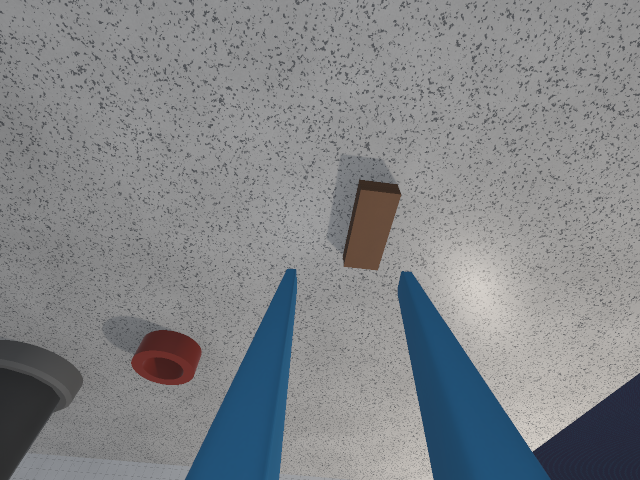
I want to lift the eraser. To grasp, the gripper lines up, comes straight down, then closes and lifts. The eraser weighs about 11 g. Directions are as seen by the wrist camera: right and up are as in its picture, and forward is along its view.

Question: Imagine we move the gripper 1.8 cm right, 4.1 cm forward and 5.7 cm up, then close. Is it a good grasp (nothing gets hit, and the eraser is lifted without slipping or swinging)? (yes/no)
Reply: no

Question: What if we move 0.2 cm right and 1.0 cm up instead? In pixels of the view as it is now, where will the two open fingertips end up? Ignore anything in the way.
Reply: (302, 252) and (405, 254)

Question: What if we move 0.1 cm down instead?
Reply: (296, 281) and (399, 283)

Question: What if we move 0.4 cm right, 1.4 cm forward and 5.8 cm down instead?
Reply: (308, 408) and (400, 410)

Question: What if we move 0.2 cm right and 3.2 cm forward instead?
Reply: (304, 270) and (386, 272)
